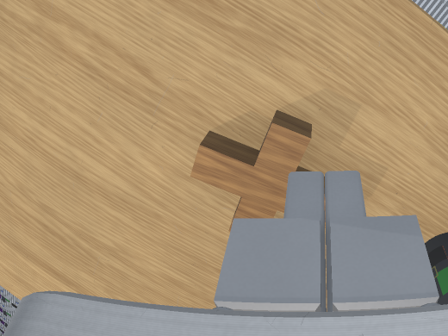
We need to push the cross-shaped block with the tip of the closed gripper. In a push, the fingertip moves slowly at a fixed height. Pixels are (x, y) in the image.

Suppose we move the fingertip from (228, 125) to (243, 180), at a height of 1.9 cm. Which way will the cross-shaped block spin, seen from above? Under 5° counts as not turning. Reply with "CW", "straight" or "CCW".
CCW
